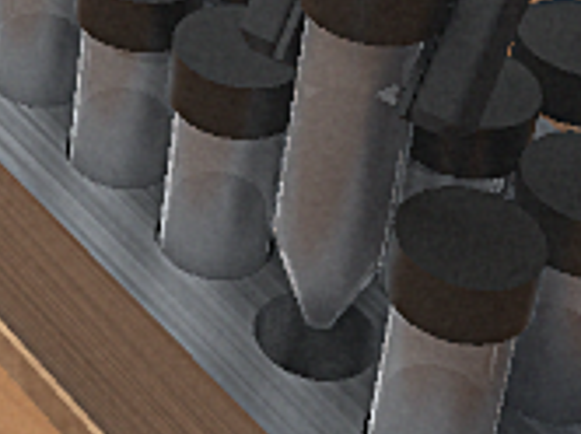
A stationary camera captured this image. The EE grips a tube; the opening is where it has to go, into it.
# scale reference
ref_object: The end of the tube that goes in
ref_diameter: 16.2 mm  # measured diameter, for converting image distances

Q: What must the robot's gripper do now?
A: It's lined up and straight, so push it straight in.
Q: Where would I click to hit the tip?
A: (318, 318)
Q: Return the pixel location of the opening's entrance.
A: (316, 335)
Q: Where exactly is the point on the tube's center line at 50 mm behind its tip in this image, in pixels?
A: (368, 24)
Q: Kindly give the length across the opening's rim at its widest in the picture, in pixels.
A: 127 px
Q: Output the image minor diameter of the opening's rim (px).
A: 87 px
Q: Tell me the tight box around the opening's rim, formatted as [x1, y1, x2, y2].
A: [253, 291, 378, 381]
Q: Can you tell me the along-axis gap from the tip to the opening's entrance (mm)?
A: 2.6 mm
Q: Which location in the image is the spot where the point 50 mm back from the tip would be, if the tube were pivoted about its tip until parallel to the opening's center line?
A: (368, 24)
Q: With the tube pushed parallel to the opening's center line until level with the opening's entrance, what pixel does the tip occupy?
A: (316, 333)
